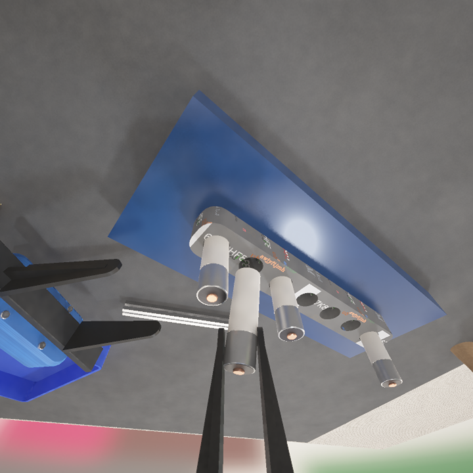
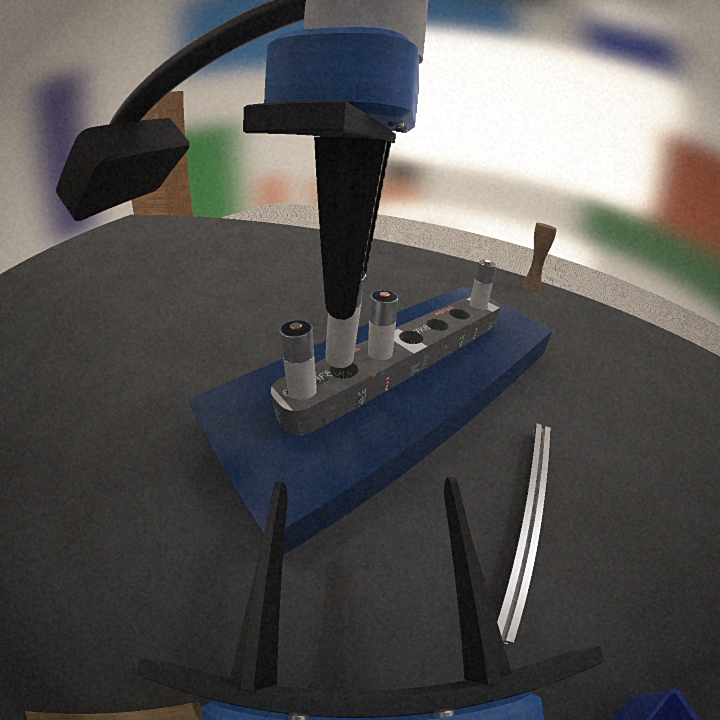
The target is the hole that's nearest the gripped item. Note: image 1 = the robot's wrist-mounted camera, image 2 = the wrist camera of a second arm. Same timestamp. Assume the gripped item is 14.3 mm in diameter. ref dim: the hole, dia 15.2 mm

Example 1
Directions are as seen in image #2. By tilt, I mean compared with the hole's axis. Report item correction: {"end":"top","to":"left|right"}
{"end":"top","to":"left"}

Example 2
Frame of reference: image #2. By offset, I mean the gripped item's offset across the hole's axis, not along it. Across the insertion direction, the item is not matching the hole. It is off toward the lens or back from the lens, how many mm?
Toward the lens, 1.8 mm.

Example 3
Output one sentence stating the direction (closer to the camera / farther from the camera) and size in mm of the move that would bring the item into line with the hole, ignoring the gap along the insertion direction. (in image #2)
Move it 1.8 mm farther from the camera.

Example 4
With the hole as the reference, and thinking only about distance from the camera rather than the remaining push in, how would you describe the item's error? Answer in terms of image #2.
Closer to the camera than the target

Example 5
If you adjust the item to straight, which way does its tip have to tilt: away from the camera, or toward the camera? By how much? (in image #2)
Toward the camera, 9 degrees

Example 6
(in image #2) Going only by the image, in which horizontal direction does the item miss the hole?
Leftward

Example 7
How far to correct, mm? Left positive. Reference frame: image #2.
-2.3 mm
